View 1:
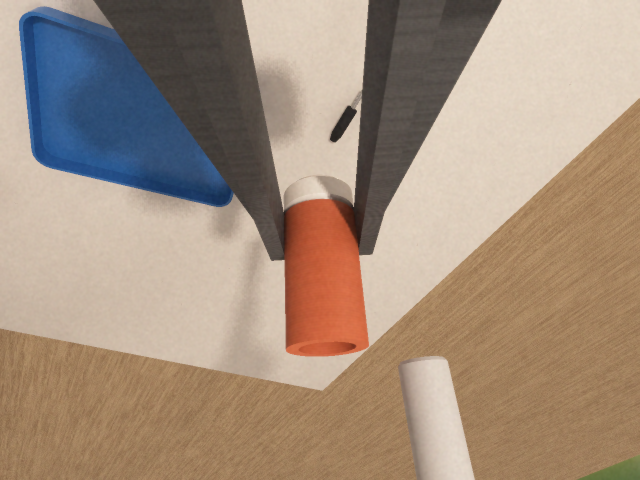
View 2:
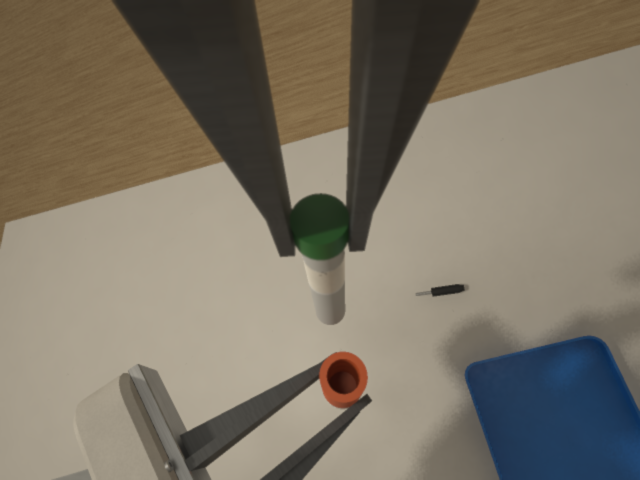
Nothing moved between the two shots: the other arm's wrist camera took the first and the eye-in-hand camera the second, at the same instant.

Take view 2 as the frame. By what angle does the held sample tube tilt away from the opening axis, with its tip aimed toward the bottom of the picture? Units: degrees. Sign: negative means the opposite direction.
1

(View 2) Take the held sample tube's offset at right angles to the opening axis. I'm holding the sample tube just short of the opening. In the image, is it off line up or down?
up

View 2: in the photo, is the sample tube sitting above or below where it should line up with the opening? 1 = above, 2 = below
1

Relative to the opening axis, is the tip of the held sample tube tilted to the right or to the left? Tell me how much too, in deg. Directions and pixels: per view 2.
right, 1 deg
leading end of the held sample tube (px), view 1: (421, 360)
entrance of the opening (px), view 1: (327, 348)
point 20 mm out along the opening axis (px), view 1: (333, 438)
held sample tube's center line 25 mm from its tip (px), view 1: (442, 466)
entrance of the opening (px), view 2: (343, 376)
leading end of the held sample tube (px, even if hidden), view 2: (330, 311)
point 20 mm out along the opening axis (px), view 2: (344, 368)
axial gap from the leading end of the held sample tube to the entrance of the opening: 2.5 mm
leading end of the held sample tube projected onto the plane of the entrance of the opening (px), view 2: (330, 312)
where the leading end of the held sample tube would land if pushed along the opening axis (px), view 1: (420, 351)
